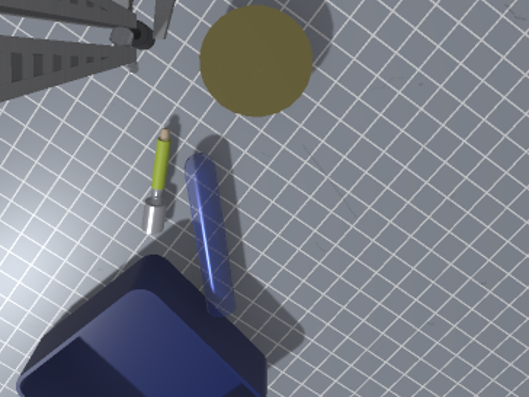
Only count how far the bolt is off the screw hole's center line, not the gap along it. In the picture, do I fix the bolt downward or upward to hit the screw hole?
Fix it upward in the picture.
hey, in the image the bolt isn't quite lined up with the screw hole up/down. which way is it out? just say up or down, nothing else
down
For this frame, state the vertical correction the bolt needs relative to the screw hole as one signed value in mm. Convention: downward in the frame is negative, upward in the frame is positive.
+12.9 mm
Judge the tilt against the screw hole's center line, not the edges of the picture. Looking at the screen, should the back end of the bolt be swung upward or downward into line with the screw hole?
downward
